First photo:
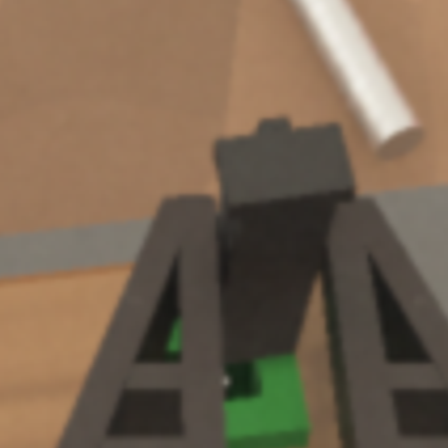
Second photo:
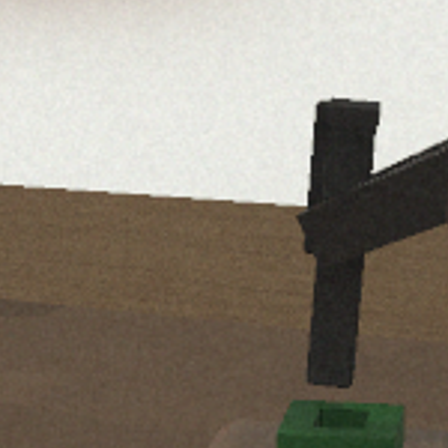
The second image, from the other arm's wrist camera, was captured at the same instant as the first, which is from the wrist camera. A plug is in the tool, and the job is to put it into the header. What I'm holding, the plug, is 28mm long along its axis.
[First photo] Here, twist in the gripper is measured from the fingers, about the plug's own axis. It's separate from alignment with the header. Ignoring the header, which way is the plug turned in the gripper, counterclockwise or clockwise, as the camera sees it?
It's turned counterclockwise in the gripper.
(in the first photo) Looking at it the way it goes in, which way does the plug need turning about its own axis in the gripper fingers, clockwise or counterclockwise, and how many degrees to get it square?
10.4° clockwise
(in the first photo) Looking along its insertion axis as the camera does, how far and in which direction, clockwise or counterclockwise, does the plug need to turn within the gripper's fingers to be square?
It needs to turn 10.4° clockwise in the fingers.
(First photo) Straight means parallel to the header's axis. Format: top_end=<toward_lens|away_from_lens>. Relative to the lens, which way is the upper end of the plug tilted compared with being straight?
top_end=toward_lens
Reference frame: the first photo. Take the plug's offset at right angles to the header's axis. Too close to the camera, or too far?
Too far.
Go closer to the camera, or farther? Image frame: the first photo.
Closer.
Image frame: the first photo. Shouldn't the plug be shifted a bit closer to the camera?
Yes
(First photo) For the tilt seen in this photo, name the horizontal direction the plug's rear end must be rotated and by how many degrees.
Left, 3.2°
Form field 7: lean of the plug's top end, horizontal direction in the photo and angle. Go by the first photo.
Right, 3.2°
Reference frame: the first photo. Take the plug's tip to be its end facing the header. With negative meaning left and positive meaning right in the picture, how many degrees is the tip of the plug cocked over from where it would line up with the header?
-3.2°
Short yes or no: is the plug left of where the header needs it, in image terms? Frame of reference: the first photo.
No
